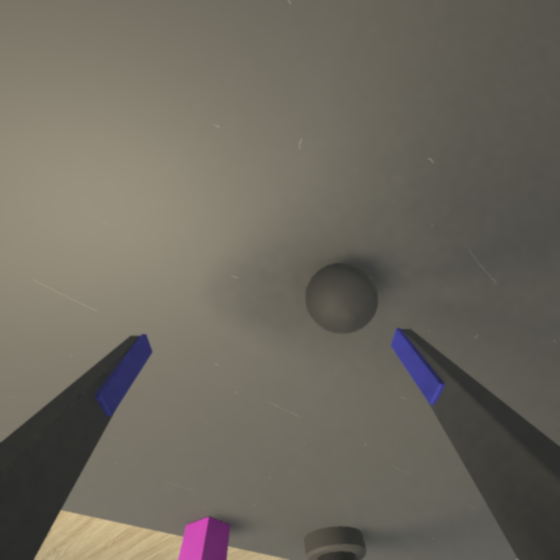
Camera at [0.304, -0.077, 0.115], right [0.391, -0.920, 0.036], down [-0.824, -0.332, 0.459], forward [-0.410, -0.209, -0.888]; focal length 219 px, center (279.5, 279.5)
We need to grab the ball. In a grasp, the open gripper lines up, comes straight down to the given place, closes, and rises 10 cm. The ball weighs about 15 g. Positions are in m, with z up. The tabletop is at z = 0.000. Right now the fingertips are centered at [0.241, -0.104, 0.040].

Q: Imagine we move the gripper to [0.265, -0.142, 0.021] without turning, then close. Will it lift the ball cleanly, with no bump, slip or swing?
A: Yes.

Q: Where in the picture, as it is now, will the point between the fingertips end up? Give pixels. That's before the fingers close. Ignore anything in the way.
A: [359, 300]

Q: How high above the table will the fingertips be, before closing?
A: 0.021 m
